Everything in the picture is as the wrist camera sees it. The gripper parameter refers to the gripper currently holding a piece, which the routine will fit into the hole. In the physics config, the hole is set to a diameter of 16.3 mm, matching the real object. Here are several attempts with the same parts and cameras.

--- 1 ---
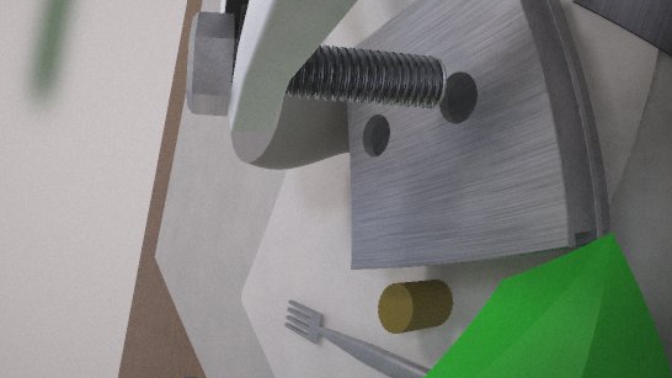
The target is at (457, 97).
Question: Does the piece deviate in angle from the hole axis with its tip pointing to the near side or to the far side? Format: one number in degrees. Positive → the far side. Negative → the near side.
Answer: -17
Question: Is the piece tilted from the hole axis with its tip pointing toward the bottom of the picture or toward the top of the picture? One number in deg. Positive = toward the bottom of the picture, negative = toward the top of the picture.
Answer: -9
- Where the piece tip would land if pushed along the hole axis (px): (454, 89)

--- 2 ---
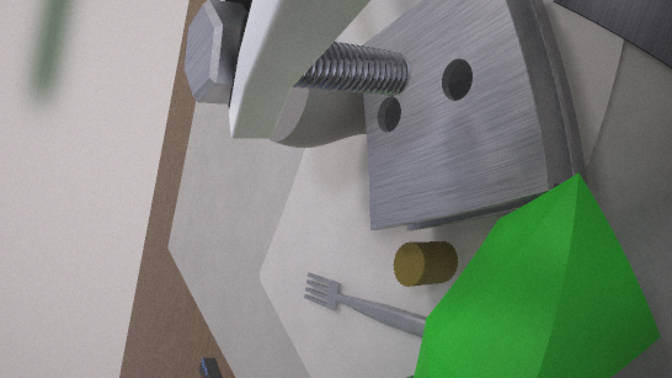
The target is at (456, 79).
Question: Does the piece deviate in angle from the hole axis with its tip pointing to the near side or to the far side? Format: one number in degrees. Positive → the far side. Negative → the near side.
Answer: 4
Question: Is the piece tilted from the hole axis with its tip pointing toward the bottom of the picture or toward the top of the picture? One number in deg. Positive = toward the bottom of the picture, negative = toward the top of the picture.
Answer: -5
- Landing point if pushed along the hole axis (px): (447, 89)

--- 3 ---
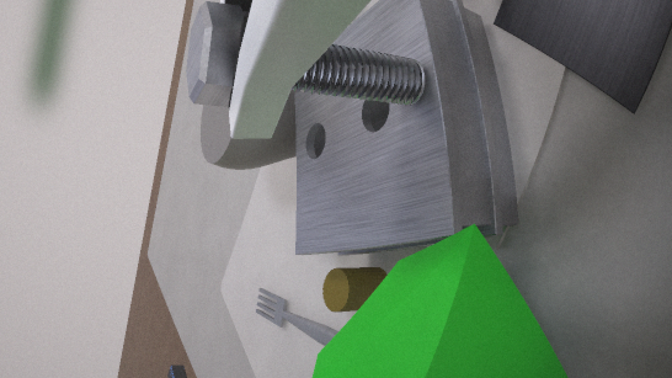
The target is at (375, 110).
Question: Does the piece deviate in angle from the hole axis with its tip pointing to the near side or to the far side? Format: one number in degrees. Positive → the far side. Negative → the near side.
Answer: -5
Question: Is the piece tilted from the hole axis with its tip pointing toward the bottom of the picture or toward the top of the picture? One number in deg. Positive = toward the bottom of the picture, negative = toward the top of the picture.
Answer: -5
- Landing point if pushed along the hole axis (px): (414, 83)

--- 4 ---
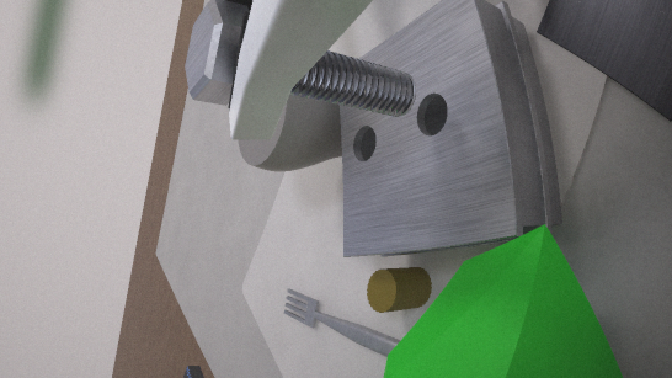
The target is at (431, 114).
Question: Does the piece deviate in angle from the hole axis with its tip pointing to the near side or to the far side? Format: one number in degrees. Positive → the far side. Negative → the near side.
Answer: -1
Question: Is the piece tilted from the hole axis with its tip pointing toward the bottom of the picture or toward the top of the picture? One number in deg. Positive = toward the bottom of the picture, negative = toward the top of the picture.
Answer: 0
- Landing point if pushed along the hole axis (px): (440, 105)

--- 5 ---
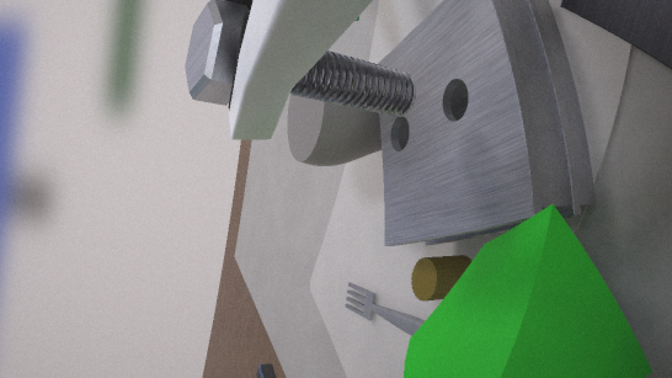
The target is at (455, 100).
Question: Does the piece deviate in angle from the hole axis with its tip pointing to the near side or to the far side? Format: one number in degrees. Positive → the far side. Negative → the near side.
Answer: 10
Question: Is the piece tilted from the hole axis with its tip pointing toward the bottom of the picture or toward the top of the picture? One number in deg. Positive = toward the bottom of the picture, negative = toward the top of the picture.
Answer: 4
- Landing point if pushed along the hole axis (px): (461, 103)

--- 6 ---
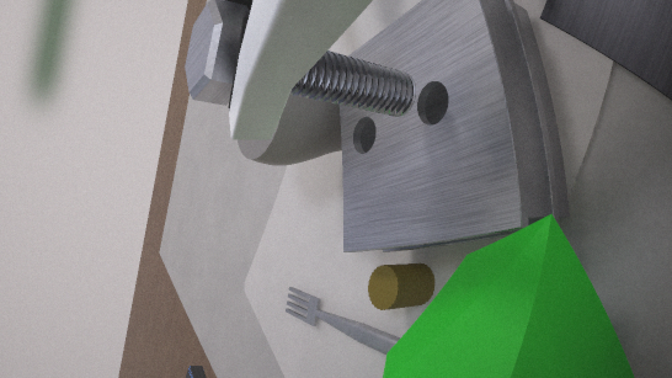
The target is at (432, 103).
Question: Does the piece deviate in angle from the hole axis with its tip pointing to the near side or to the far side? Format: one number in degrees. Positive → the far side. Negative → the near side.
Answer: 0
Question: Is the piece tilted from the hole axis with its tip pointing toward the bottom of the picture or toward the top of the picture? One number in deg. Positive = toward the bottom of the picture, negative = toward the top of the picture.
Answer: 0
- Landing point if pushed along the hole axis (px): (432, 103)

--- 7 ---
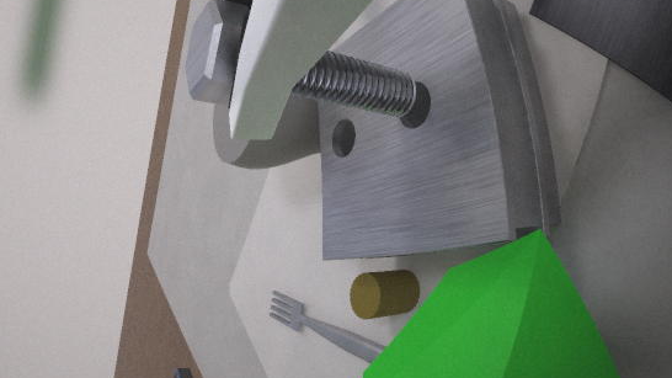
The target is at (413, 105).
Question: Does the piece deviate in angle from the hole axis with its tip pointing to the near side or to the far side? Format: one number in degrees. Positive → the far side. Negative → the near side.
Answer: -1
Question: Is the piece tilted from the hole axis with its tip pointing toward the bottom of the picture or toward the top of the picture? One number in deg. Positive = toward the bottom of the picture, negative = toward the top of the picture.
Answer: 1
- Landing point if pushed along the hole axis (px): (409, 96)

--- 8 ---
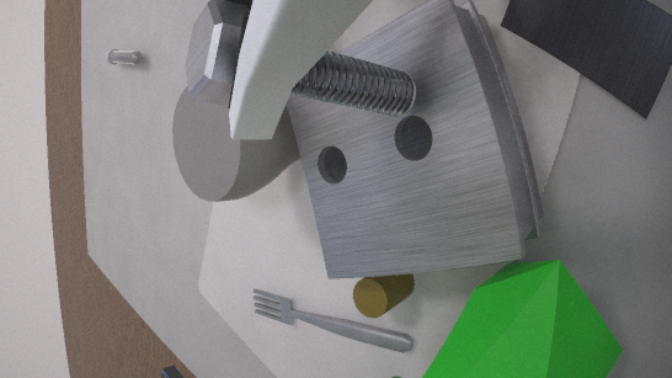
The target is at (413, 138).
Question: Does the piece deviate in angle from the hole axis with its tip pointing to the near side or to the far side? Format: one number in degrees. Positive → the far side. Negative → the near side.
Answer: -15
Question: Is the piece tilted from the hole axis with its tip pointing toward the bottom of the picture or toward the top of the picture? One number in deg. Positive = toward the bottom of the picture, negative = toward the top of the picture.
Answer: 15
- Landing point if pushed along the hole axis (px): (410, 94)
